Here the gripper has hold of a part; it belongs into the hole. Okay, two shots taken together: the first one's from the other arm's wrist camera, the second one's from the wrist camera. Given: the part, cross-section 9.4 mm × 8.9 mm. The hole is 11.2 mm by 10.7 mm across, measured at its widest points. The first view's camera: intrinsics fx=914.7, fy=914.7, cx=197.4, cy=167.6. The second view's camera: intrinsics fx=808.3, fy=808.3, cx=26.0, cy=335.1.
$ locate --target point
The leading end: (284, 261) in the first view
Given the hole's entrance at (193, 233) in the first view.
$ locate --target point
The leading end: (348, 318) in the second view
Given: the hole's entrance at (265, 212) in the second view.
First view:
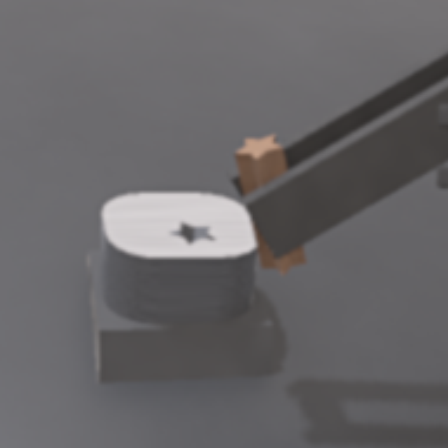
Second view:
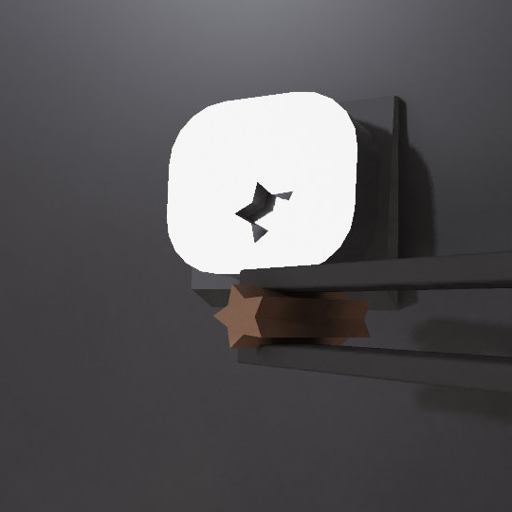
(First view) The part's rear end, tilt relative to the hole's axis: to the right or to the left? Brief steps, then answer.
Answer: Leading end at (284, 261)
20 mm back along its center line: (265, 178)
If it were straight, that would be at (296, 173)
The difference has a component of 30.1 px to the left
At about 5.07 px/mm, that's 30.1 / 5.07 = 5.9 mm
Its rear end leans asin(5.9 / 20) = 17° that way, so its leading end points to the right
Final answer: Left

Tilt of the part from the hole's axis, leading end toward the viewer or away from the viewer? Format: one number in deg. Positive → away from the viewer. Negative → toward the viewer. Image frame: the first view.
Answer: 6

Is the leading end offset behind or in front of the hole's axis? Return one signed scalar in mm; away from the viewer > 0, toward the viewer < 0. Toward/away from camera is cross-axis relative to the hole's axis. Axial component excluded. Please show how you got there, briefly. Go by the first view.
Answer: The first view: leading end at (284, 261), hole at (193, 233)
The second view: leading end at (348, 318), hole at (265, 212)
Let g be the gap along the axis, d the offset away from the first view's camera, and s the offset to the right in the first view
s ≈ 20.2 mm
In the first view it looks -4.2 mm out along the axis: 0.89 g + 0.45 d - 0.03 s = -4.2
In the second view it looks 11.0 mm across the axis (down is positive): -0.99 d - 0.14 s = 11.0
Solving: g = 3.0 mm, d = -14.0 mm
Final answer: -14.0

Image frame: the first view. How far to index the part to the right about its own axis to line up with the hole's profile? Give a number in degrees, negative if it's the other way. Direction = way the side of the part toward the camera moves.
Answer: 0
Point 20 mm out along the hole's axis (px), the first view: (200, 150)
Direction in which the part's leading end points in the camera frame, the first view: [0.23, 0.86, 0.45]
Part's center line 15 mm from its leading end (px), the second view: (292, 317)
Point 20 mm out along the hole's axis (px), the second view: (222, 194)
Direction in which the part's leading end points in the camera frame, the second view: [0.81, 0.00, 0.58]
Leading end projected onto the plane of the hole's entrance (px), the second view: (353, 319)
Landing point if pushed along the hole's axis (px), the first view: (282, 274)

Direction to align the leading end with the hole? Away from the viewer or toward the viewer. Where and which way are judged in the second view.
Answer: Away

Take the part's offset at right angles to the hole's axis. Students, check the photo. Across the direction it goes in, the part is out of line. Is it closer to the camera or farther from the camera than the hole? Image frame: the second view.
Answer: Closer
